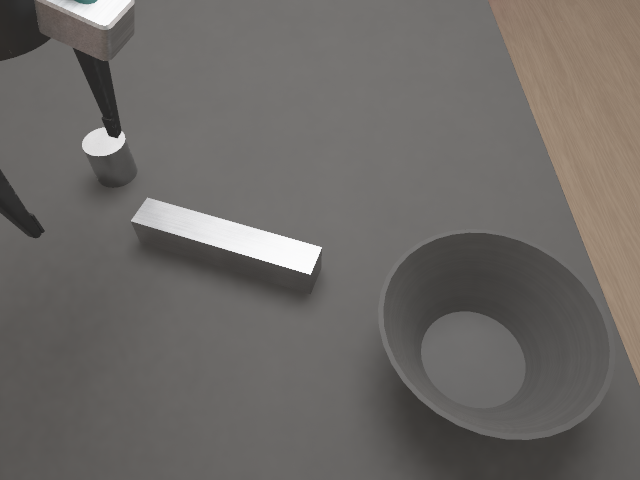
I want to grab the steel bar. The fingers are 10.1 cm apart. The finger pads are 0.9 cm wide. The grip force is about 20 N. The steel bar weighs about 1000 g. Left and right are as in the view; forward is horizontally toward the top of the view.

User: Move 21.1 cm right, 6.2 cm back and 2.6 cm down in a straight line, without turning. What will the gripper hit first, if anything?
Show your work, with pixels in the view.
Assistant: Path of the gripper's tip: (79, 180) to (352, 267)
Height above the table: 7.1 cm to 4.5 cm
Nothing is in the way.
Answer: Nothing
